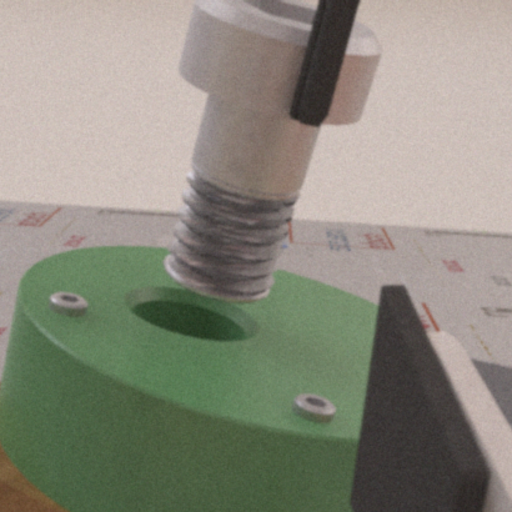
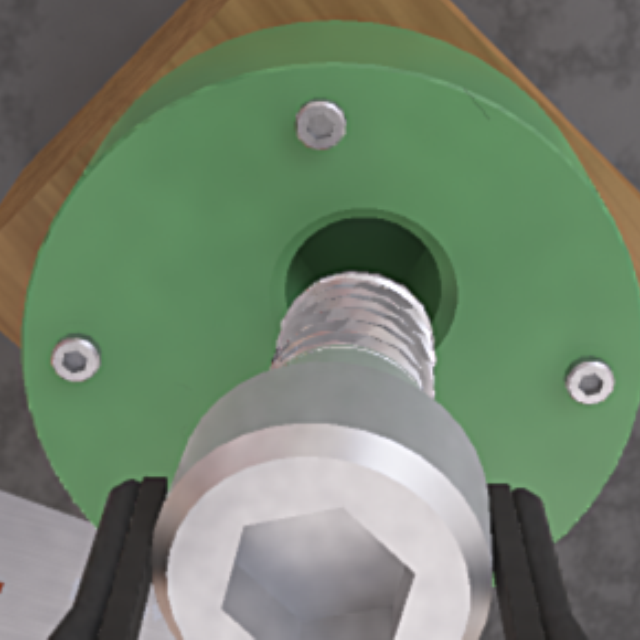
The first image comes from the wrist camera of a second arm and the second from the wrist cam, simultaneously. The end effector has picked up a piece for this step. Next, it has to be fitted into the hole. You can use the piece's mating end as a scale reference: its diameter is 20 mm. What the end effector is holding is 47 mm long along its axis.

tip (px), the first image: (216, 280)
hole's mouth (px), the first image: (191, 312)
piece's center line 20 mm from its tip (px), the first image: (246, 174)
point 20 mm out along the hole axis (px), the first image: (218, 206)
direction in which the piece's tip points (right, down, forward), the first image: [-0.22, 0.86, 0.46]
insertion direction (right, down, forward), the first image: [-0.21, 0.90, 0.38]
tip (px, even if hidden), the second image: (358, 339)
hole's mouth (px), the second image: (363, 296)
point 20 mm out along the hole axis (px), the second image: (366, 372)
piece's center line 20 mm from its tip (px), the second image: (344, 424)
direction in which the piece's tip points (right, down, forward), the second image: [0.08, -0.26, 0.96]
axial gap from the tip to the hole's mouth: 7 mm
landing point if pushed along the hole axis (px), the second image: (357, 315)
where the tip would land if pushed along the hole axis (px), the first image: (207, 315)
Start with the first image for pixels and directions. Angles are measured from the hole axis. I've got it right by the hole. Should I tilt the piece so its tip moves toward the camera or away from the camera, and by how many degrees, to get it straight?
Tip toward the camera, 5°
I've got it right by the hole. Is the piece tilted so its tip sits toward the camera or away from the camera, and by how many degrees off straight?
Tip away from the camera, 5°
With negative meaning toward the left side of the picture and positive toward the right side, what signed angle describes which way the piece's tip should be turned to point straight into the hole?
+2°
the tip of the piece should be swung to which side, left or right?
right
